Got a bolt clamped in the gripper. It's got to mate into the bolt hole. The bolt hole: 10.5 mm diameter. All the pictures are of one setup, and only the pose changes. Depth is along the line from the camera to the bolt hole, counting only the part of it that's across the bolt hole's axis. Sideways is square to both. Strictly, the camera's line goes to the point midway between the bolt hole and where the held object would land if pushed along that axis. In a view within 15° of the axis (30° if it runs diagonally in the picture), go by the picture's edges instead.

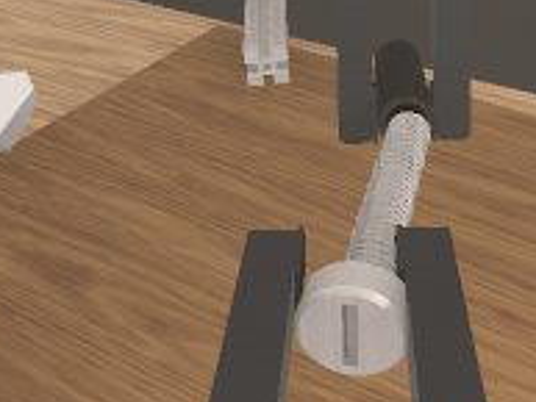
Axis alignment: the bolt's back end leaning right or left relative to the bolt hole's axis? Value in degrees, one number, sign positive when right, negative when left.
-13
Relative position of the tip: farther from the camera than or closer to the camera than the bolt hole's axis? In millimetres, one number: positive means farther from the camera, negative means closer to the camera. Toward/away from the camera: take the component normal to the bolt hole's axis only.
-3.6

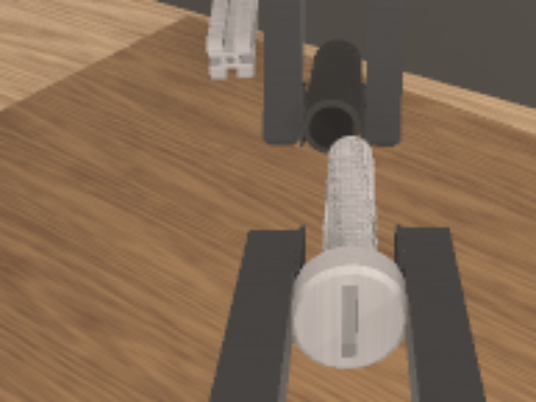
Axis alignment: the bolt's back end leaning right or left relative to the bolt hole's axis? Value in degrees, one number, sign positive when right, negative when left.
1
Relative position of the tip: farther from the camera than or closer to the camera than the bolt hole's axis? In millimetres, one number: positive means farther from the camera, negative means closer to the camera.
3.7

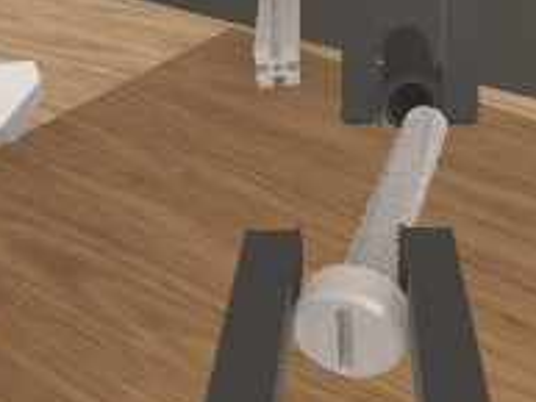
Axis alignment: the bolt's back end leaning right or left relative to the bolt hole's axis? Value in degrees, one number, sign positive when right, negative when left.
-16
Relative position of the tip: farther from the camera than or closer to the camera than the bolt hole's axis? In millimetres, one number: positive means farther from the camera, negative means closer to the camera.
2.5

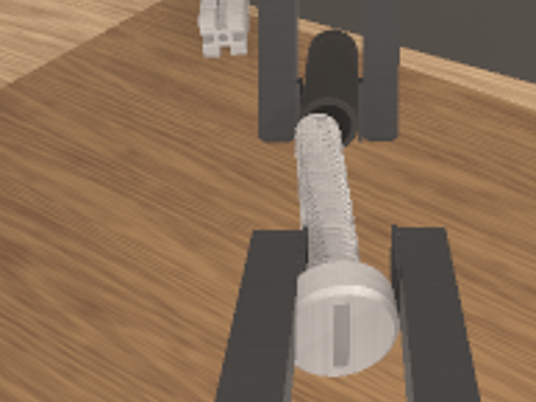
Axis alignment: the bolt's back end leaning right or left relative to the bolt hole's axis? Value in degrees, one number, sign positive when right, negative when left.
6
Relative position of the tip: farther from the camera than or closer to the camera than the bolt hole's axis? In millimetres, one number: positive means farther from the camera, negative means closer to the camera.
-0.8

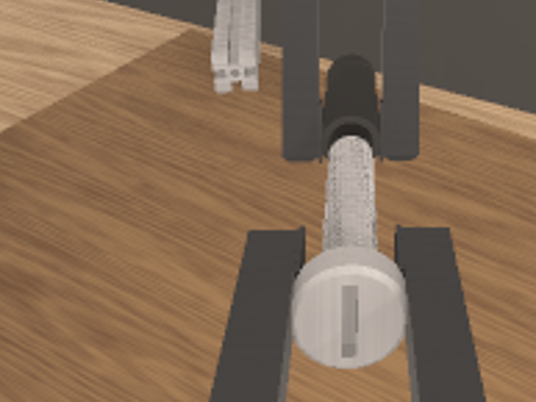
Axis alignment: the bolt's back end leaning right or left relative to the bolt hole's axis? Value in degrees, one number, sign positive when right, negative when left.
0
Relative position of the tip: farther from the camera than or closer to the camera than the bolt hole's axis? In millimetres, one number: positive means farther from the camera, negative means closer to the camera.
0.0

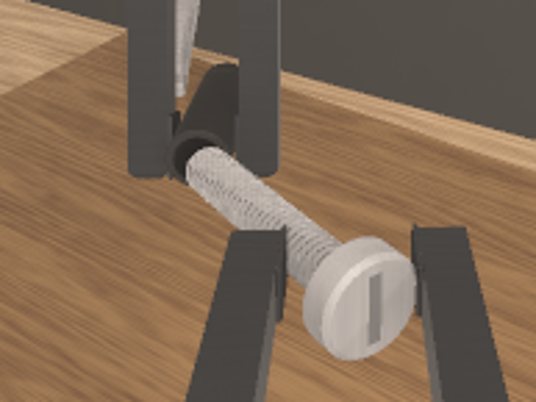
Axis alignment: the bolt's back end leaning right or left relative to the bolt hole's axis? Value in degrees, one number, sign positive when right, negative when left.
32

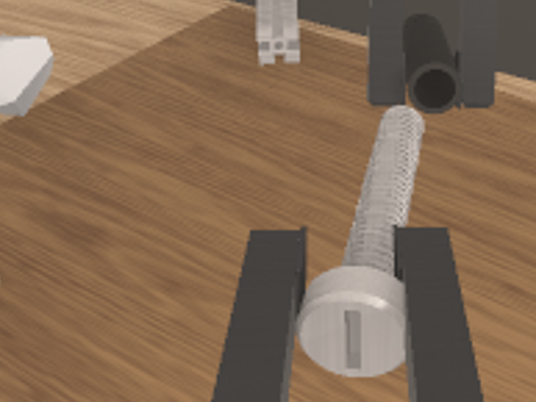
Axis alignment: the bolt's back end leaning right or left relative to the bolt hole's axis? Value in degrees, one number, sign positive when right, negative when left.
-12
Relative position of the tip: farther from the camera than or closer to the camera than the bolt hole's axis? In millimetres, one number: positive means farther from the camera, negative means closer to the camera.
-2.1
